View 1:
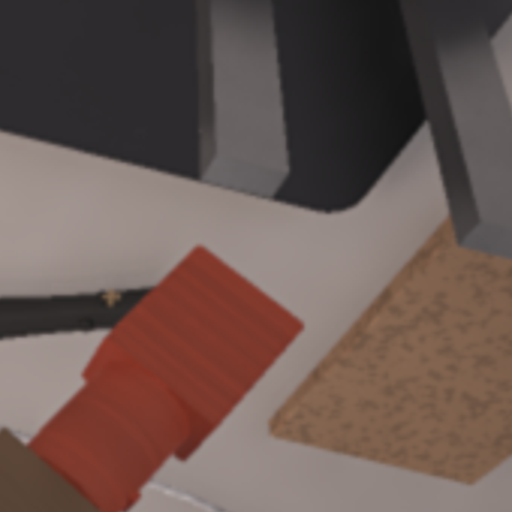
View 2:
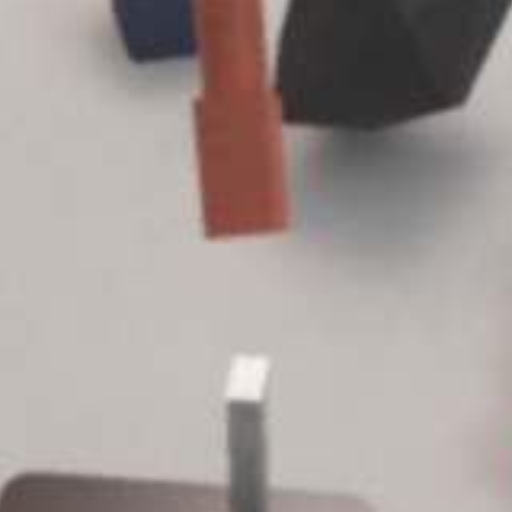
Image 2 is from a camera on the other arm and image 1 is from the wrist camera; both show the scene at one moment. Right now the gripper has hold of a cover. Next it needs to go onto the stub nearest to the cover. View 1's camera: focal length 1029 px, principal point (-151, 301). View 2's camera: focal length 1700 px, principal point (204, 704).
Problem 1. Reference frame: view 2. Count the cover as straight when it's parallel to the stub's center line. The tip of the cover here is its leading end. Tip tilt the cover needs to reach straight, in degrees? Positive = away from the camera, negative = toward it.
+33°

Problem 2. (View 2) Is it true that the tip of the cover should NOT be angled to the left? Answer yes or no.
no

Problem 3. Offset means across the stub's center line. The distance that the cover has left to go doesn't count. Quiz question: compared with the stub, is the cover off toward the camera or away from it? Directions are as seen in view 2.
Away from it

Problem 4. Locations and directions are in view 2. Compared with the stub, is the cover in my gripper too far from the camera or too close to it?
It's too far from the camera.

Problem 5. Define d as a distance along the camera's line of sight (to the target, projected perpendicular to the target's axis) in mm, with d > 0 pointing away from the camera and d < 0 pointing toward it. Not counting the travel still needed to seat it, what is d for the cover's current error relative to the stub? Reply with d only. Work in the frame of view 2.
2.3
